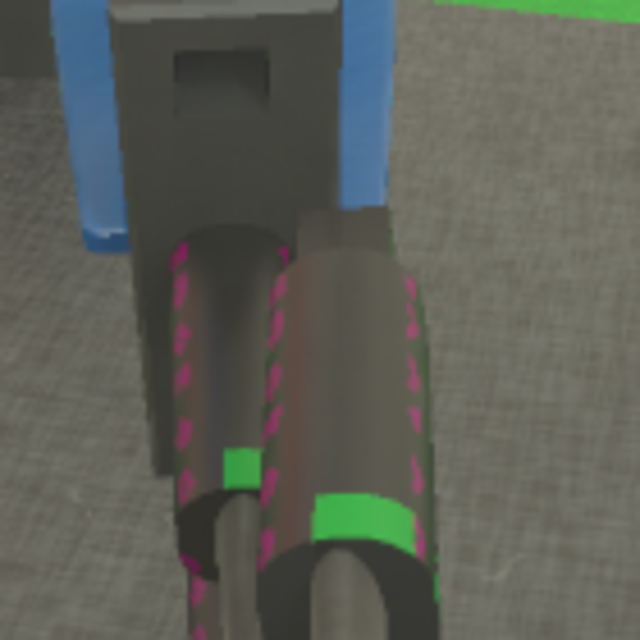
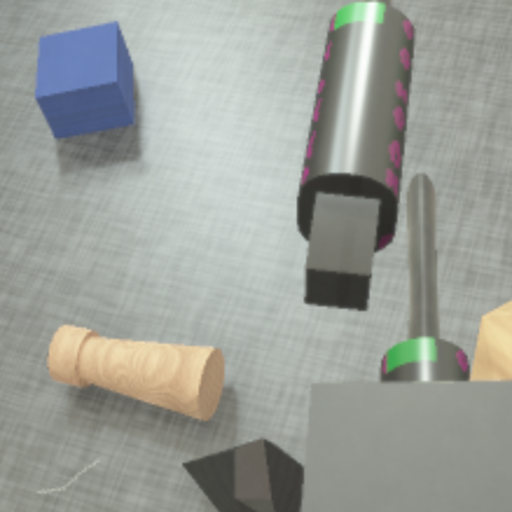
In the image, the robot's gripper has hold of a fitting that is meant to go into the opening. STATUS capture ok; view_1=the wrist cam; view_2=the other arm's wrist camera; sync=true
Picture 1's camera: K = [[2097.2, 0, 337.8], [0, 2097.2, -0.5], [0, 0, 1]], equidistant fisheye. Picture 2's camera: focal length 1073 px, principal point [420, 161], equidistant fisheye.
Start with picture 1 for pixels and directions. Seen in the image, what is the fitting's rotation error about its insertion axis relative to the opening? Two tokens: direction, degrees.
anticlockwise 7

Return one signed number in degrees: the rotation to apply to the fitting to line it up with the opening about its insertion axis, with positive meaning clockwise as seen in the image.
7

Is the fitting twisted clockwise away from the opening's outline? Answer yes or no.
No

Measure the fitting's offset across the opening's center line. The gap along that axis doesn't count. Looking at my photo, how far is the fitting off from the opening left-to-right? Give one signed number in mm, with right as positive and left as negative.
+9.9 mm

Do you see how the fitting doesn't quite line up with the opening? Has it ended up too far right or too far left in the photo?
It's ended up too far right.

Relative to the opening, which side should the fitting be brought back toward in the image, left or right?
Left

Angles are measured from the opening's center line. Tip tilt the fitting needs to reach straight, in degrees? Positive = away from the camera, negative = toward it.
-11°

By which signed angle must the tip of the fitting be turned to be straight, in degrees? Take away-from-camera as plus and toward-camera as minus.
-11°

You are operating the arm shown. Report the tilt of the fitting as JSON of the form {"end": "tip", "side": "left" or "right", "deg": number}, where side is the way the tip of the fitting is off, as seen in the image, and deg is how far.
{"end": "tip", "side": "right", "deg": 4}
